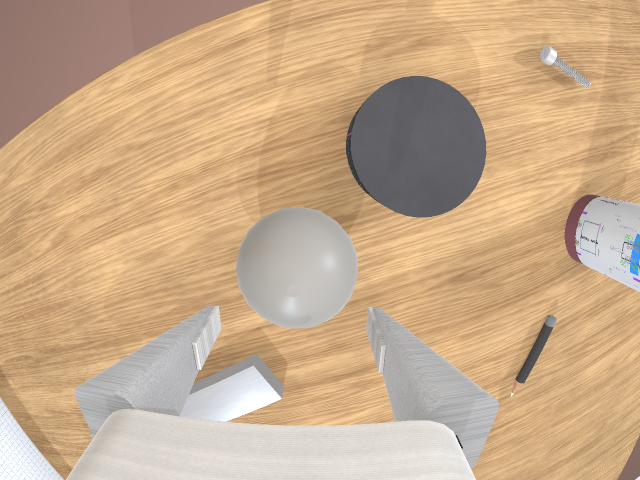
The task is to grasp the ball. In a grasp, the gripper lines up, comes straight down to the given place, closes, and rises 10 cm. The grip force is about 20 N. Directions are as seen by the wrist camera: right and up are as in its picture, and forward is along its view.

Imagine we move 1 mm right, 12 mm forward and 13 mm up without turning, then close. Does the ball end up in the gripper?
No.
